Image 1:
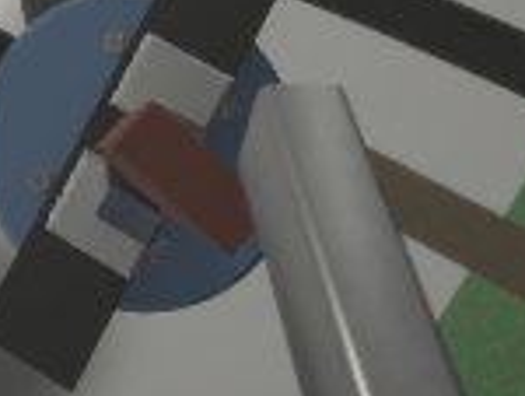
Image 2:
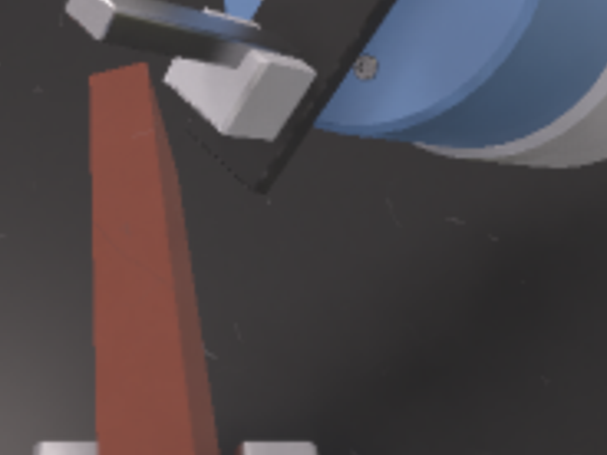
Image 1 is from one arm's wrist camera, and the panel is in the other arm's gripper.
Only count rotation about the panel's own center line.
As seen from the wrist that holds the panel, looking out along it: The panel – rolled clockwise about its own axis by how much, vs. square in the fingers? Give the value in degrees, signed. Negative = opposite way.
-13.1
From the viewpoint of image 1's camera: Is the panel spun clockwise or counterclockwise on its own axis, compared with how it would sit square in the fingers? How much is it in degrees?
clockwise, 13.1°
